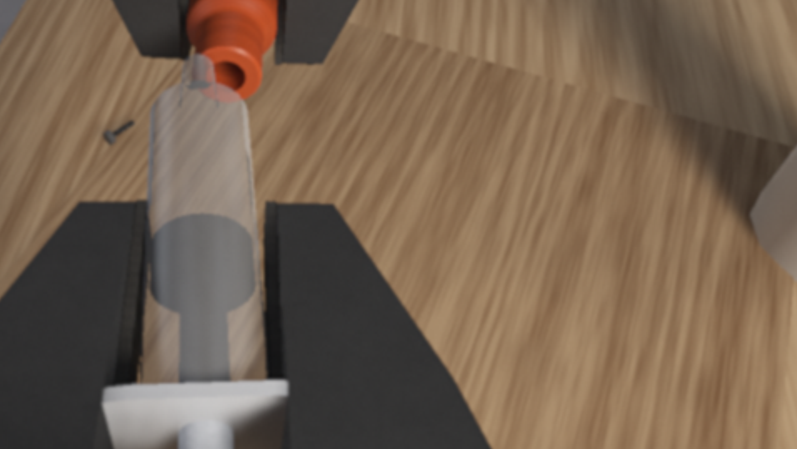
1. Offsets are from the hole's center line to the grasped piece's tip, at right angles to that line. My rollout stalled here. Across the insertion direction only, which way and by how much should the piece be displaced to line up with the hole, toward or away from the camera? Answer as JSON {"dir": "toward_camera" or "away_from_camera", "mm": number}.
{"dir": "away_from_camera", "mm": 2.1}
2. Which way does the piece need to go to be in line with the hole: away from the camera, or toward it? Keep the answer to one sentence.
It needs to go away from the camera.
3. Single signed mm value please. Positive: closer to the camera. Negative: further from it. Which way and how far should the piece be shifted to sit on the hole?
-2.1
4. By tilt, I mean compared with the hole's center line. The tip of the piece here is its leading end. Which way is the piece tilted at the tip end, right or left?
Left
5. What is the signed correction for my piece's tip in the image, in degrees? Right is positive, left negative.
6°
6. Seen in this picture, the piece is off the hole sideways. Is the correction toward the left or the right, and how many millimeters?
Toward the right, 4.5 mm
